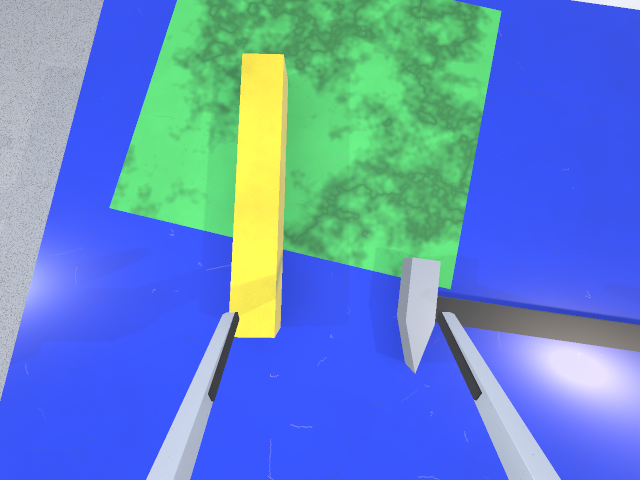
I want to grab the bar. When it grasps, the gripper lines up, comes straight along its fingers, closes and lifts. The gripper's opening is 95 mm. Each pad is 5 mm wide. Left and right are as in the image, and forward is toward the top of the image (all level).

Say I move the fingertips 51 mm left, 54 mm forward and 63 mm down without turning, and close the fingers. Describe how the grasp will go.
It's held firmly, and lifts cleanly.

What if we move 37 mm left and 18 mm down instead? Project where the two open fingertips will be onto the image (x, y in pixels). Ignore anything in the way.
[180, 309] and [354, 308]

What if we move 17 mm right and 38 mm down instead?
[284, 303] and [435, 303]

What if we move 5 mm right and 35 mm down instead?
[263, 304] and [418, 304]
